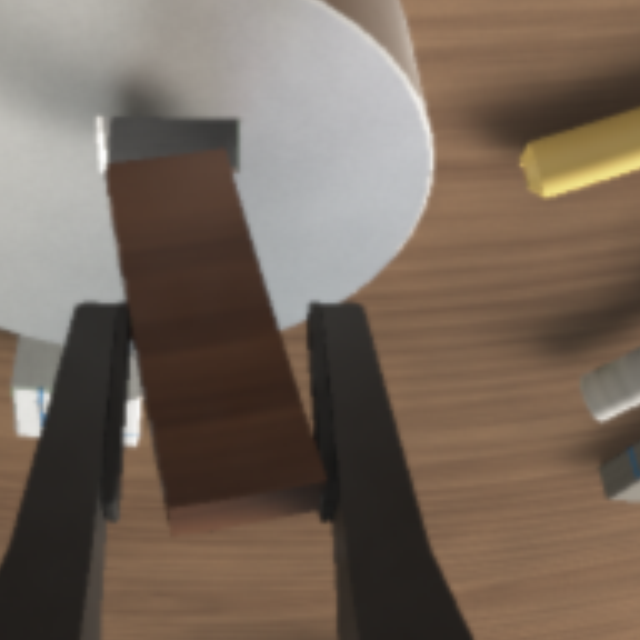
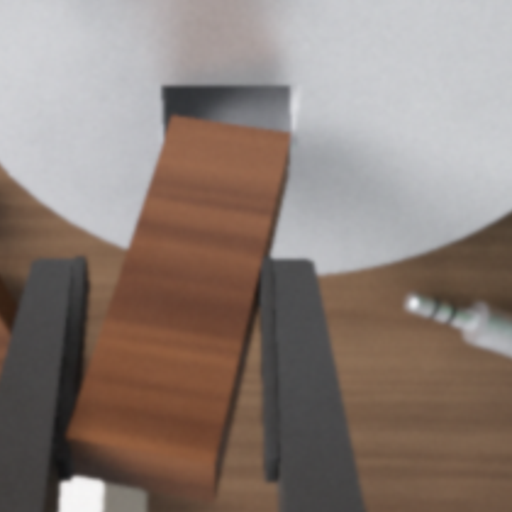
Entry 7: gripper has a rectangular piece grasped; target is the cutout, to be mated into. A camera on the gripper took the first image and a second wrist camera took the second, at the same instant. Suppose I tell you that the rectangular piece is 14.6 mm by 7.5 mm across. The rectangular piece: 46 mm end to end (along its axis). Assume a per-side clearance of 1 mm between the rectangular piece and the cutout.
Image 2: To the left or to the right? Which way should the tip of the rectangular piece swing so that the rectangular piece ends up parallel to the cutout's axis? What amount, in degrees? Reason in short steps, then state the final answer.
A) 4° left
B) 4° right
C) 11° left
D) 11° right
Tip at (231, 146)
30 mm back along its center line: (176, 342)
If it were straight, that would be at (232, 347)
The difference has a component of 56.0 px to the left
At about 9.45 px/mm, that's 56.0 / 9.45 = 5.9 mm
Its rear end leans asin(5.9 / 30) = 11° that way, so its tip points to the right
Answer: C
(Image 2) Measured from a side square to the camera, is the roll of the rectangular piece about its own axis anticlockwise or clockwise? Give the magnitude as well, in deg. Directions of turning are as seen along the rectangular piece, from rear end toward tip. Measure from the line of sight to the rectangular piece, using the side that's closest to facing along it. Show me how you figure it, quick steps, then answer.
Across its tip, its midline runs from (172, 138) to (290, 154)
Square to the camera, that would run from (173, 130) to (288, 162)
So it's rolled about 11° anticlockwise
Answer: 11° anticlockwise
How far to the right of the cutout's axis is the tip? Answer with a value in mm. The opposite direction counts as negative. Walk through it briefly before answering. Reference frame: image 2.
Tip at (231, 146), cutout at (228, 117)
Gap along the axis ≈ 5.2 mm
Pushed straight in, it lands at (230, 117)
Its miss has a component of 2.0 px to the right
Scale that way ≈ 8.03 px/mm
Offset = 2.0 / 8.03 = 0.2 mm
Answer: 0.2
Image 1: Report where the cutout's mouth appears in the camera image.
(169, 146)
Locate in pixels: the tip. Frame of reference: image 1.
(166, 176)
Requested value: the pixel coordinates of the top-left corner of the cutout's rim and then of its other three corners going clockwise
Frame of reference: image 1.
(100, 118), (236, 120), (236, 171), (105, 169)
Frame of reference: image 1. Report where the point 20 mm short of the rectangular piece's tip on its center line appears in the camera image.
(196, 306)
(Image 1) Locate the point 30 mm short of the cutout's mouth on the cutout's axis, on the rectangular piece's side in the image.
(159, 343)
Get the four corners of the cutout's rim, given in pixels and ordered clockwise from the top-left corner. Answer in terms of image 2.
(160, 88), (297, 88), (293, 144), (163, 144)
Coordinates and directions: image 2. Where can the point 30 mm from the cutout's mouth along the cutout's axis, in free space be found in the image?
(230, 308)
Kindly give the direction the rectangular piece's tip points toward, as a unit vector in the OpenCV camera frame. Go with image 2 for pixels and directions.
[0.20, -0.74, 0.64]
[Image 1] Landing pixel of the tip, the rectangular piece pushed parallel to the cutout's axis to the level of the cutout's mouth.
(167, 146)
